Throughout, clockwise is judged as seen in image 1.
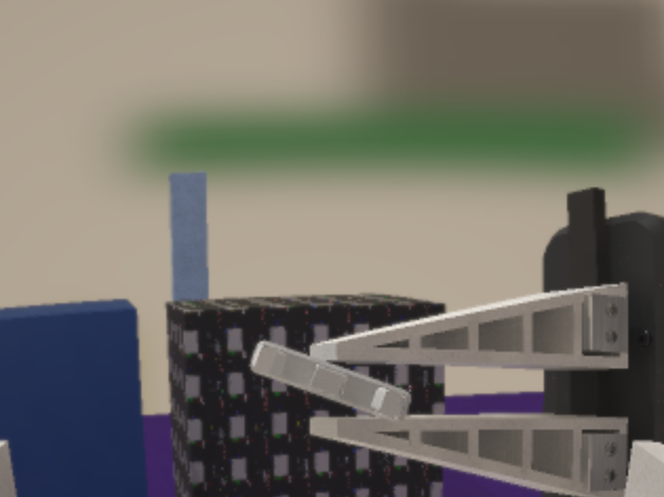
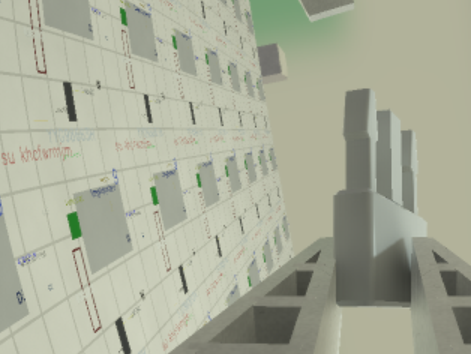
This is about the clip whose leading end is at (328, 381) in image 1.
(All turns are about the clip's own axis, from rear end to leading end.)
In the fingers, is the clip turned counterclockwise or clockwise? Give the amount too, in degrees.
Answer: Clockwise, 20 deg
